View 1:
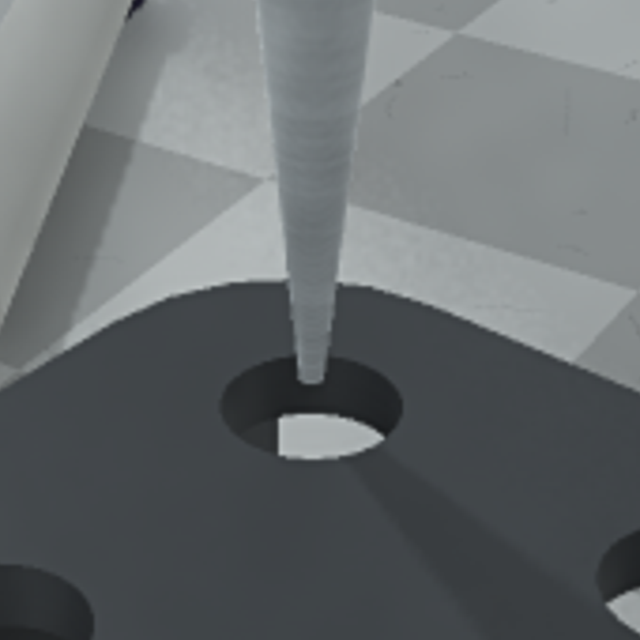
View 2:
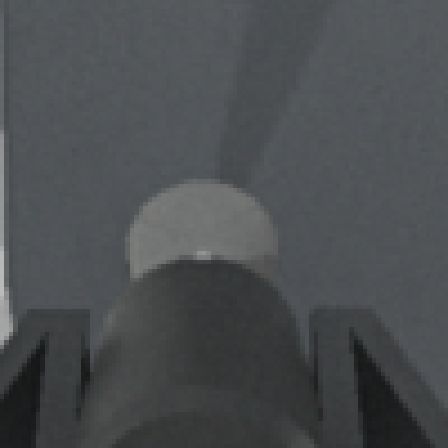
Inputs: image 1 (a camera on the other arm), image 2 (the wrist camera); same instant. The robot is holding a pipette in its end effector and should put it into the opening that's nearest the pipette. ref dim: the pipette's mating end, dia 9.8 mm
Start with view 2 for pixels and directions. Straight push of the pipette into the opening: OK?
Yes. It's lined up and straight, so slide it straight in.
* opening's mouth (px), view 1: (311, 405)
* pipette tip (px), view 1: (311, 377)
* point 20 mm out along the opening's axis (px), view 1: (313, 180)
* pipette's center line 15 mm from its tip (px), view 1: (313, 208)
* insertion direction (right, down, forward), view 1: [-0.01, 0.76, 0.65]
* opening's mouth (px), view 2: (202, 258)
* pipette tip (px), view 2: (202, 263)
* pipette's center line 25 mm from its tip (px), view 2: (201, 318)
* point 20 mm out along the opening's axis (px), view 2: (201, 299)
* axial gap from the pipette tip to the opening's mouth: 0.27 cm
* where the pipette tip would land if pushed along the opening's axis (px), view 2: (202, 258)
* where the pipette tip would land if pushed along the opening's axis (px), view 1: (311, 405)
